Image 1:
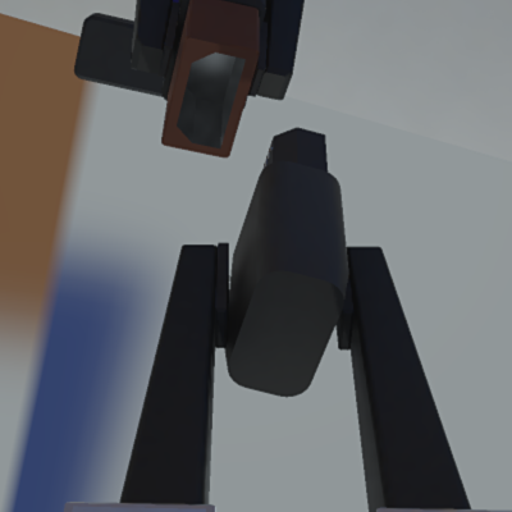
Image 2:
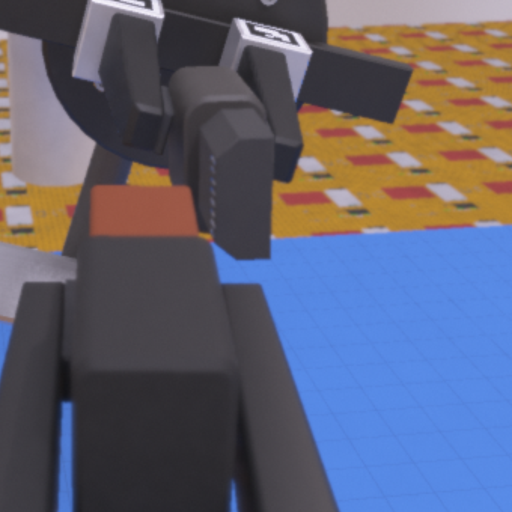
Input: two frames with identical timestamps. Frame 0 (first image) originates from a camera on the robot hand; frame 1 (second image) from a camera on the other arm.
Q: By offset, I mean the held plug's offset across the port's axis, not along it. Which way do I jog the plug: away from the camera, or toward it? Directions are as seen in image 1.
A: toward
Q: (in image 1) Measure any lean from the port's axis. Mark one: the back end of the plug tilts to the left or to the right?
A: left
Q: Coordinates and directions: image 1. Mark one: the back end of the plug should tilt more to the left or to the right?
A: right
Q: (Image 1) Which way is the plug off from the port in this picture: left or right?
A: right
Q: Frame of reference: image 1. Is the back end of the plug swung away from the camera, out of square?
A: No
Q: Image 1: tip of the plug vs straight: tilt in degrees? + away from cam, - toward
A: +5.5°
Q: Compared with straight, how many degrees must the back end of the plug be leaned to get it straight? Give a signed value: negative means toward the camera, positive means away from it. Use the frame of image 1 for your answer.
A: +5.5°
